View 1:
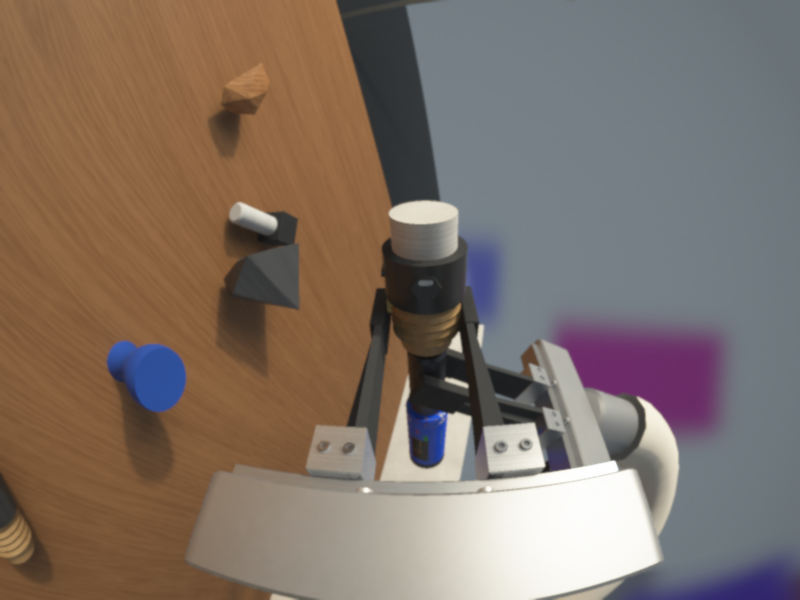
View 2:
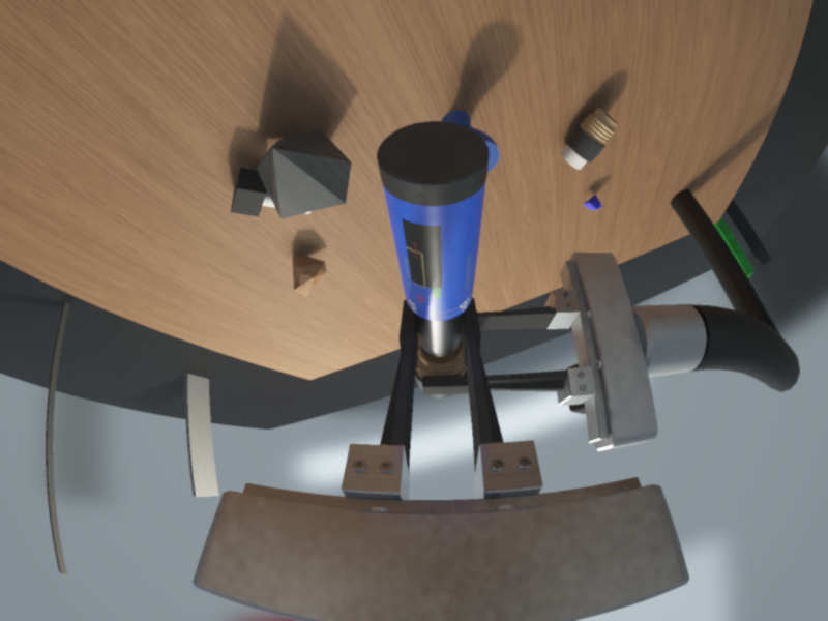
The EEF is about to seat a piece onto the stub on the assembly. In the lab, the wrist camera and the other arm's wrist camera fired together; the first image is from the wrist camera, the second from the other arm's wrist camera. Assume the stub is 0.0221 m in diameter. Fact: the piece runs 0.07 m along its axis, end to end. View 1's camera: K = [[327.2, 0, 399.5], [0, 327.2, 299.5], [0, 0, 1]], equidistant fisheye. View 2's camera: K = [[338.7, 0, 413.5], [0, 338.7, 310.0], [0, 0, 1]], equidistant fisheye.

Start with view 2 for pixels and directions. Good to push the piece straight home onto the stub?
Yes. It's lined up and straight, so push it straight on.
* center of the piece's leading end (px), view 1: (426, 338)
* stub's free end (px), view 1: (426, 348)
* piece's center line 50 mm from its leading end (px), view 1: (424, 254)
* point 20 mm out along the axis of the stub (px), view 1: (426, 319)
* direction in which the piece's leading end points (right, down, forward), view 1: [0.06, 0.82, 0.57]
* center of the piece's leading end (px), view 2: (440, 343)
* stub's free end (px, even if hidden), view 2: (440, 338)
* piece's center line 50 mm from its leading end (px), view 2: (441, 370)
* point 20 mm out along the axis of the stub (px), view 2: (440, 351)
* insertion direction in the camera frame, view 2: [-0.08, -0.47, -0.88]
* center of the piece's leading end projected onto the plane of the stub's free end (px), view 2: (440, 338)
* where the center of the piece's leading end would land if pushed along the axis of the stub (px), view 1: (426, 348)
